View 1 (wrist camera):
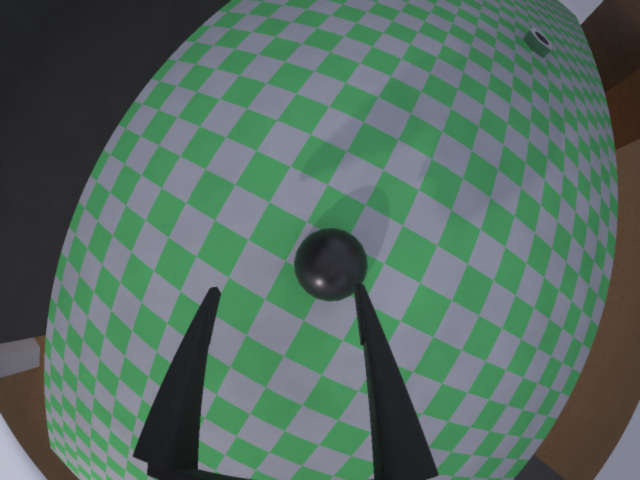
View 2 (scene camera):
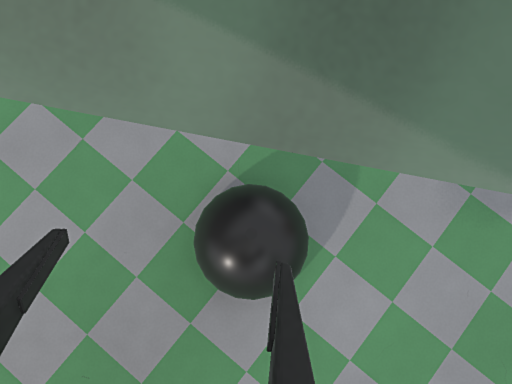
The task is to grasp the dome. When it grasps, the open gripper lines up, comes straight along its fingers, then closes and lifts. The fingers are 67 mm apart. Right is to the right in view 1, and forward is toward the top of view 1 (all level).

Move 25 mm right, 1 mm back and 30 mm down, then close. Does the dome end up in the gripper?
No

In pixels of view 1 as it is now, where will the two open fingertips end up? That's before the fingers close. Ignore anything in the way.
(277, 288) and (388, 283)

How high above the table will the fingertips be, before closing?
7 mm
